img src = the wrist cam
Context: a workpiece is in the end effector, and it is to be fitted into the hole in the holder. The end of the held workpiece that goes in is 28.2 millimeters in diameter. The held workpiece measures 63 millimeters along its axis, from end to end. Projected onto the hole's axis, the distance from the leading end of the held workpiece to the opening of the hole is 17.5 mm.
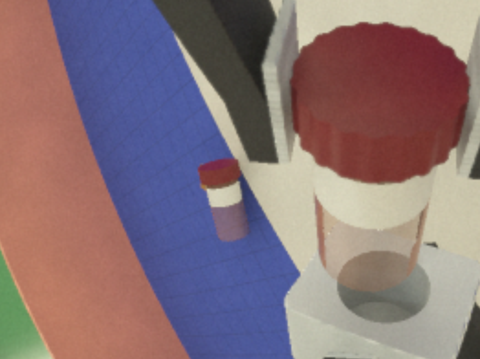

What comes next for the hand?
Swing the workpiece's back end 11.0 degrees farther from the camera, pivoting on its tip. Shift the workpiece 5 mm right and 2 mm farther from the camera. Then guide it straight in.
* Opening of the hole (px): [383, 284]
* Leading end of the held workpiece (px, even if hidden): [368, 249]
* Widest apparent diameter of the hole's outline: 94 px
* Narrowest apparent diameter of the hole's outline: 72 px
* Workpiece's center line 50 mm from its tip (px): [377, 122]
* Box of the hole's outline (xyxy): [336, 250, 430, 323]
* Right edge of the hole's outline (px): [430, 288]
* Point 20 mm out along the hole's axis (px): [388, 240]
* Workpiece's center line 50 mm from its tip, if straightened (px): [379, 95]
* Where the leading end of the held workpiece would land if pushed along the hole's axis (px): [366, 287]
